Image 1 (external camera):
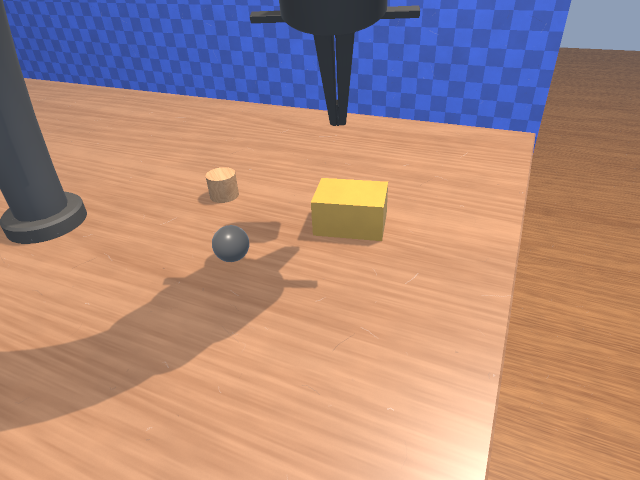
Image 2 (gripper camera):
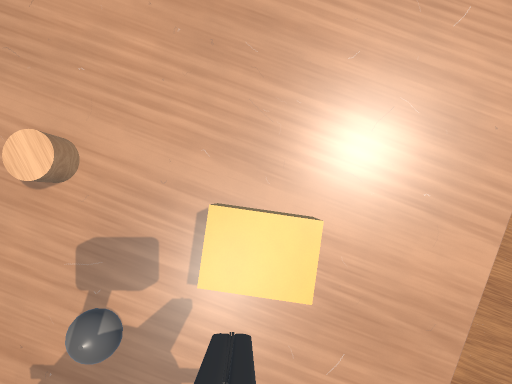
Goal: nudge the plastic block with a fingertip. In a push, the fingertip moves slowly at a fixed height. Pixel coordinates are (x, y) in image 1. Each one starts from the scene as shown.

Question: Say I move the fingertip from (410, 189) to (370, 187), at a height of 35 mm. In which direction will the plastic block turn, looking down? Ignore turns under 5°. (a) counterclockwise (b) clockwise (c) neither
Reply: a

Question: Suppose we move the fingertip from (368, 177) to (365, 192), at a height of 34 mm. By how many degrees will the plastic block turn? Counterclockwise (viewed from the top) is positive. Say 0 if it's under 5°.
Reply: -10

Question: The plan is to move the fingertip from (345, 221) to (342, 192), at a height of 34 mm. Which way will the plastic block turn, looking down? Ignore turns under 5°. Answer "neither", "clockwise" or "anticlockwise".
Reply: clockwise

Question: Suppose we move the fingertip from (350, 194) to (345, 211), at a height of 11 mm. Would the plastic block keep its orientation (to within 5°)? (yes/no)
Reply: no

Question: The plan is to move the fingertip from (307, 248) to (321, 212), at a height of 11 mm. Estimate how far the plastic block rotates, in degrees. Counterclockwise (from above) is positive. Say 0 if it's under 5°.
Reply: -34

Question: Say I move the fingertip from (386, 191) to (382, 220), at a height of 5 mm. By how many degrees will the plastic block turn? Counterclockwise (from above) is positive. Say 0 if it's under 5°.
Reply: -39
